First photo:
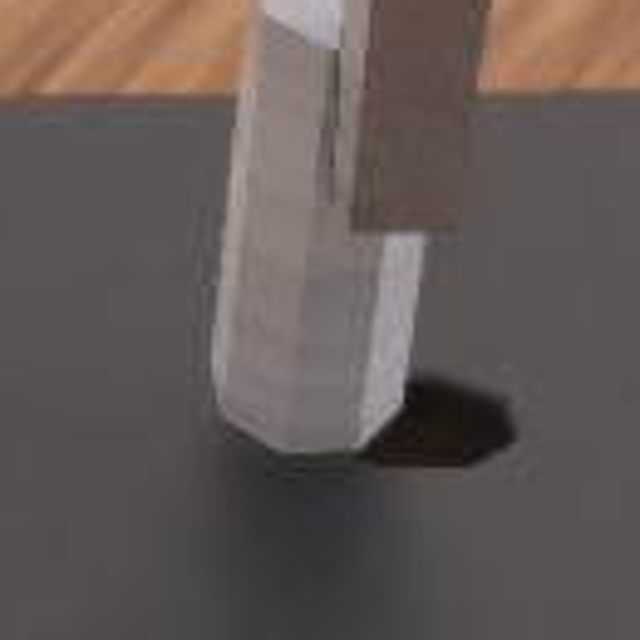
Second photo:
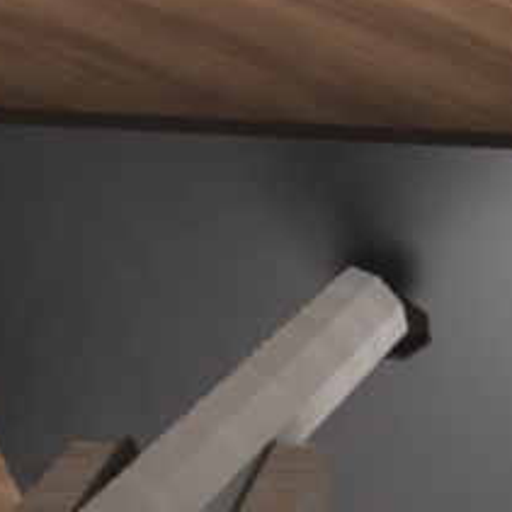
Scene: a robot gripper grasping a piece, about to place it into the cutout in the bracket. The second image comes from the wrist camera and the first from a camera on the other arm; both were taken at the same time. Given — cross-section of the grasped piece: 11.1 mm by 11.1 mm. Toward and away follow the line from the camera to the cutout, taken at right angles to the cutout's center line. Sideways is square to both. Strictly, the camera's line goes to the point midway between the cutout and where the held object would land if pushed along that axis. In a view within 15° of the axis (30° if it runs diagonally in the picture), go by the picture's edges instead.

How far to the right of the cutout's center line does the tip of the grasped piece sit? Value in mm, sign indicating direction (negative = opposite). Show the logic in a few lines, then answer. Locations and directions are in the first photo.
Tip at (305, 385), cutout at (410, 418)
Gap along the axis ≈ 2.2 mm
Pushed straight in, it lands at (304, 417)
Its miss has a component of 106.2 px to the left
Scale that way ≈ 16.29 px/mm
Offset = 106.2 / 16.29 = 6.5 mm
Answer: -6.5
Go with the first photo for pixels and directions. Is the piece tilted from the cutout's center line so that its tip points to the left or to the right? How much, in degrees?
3 deg left
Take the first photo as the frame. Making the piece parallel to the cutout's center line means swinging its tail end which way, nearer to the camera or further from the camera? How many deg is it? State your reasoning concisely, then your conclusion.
If it were straight, the piece would be seen about 64° from end-on
It's seen about 43° from end-on
Its tail end leans 64 - 43 = 21° nearer to the camera, so its tip points further from the camera
Answer: 21 deg further
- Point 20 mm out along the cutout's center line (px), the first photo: (426, 121)
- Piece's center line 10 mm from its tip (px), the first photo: (319, 272)
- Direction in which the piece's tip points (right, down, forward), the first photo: [0.00, 0.74, 0.67]
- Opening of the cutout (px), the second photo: (381, 325)
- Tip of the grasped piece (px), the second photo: (371, 303)
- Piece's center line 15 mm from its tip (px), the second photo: (273, 400)
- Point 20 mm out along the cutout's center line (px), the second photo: (309, 473)
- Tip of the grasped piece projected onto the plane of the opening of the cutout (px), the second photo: (378, 290)
